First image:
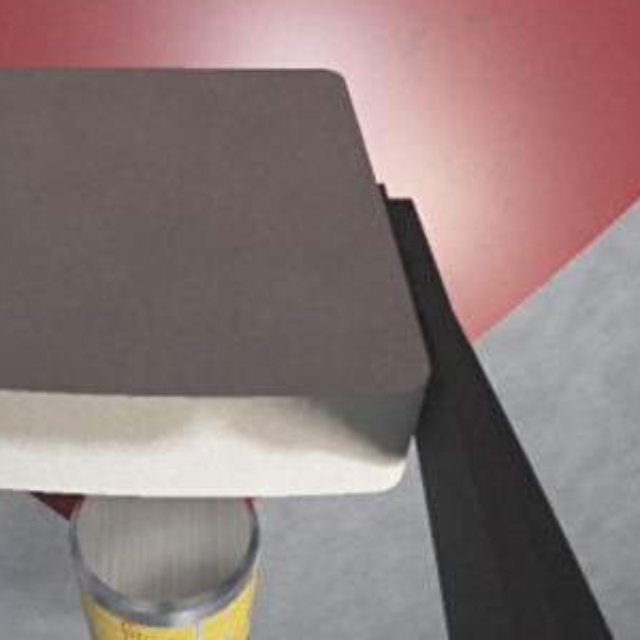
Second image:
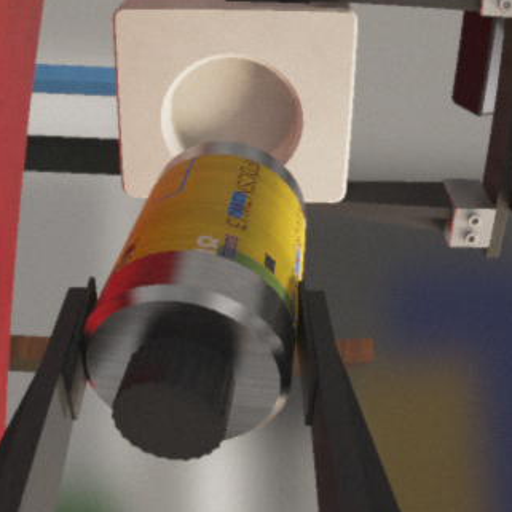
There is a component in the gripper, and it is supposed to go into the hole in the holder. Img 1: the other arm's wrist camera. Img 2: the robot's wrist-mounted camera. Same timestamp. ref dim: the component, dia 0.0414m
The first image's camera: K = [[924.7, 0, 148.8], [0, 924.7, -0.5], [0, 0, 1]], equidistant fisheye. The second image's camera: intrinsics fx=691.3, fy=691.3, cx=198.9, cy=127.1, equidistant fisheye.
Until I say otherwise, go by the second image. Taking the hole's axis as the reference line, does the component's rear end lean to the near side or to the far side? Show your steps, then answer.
If it were straight, the component would be seen about 29° from end-on
It's seen about 31° from end-on
Its rear end leans 31 - 29 = 2° to the far side, so its leading end points to the near side
So: Far side
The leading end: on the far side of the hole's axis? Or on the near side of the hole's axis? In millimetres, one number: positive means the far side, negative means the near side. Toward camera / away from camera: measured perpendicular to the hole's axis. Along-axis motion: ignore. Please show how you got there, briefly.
The second image: leading end at (228, 208), hole at (232, 122)
The first image: leading end at (163, 526), hole at (176, 295)
Let g be the gap along the axis, d the offset away from the second image's camera, and s the offset to the right in the second image
s ≈ 1.5 mm
In the second image it looks 23.0 mm out along the axis: 0.37 g + 0.93 d - 0.01 s = 23.0
In the first image it looks 51.7 mm out along the axis: 0.75 g - 0.05 d + 0.66 s = 51.7
Solving: g = 67.5 mm, d = -2.1 mm
So: -2.1
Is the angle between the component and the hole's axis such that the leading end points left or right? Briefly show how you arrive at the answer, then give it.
Leading end at (228, 208)
50 mm back along its center line: (195, 326)
If it were straight, that would be at (217, 324)
The difference has a component of 21.8 px left
At about 4.87 px/mm, that's 21.8 / 4.87 = 4.5 mm
Its rear end leans asin(4.5 / 50) = 5° that way, so its leading end points right
So: Right
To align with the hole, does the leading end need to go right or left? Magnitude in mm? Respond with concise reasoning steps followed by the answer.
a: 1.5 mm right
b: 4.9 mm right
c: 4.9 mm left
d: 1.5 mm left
Leading end at (228, 208), hole at (232, 122)
Gap along the axis ≈ 67.8 mm
Pushed straight in, it lands at (236, 117)
Its miss has a component of 4.3 px right
Scale that way ≈ 2.8 px/mm
Offset = 4.3 / 2.8 = 1.5 mm
So: d
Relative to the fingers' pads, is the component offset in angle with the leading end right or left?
Right
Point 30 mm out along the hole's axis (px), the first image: (174, 410)
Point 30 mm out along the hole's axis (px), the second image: (228, 157)
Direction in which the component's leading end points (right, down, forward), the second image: [0.17, -0.39, 0.91]
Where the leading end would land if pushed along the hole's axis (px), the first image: (163, 301)
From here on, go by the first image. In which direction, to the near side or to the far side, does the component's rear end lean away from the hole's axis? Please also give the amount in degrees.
Far side, 5 deg
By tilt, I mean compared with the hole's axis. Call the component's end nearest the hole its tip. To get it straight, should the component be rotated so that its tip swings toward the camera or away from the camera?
Away from the camera
